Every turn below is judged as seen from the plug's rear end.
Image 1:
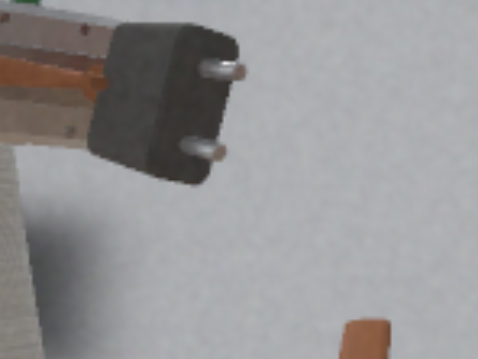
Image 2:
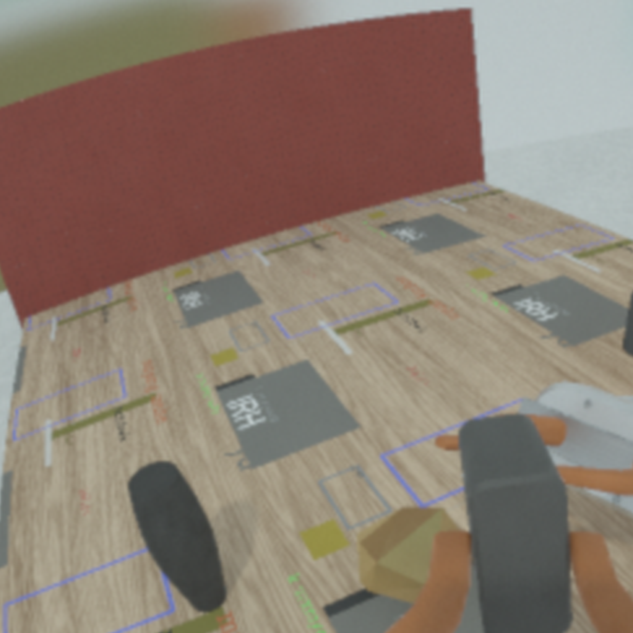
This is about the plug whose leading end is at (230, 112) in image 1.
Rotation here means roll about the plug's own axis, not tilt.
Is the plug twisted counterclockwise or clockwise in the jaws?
Counterclockwise
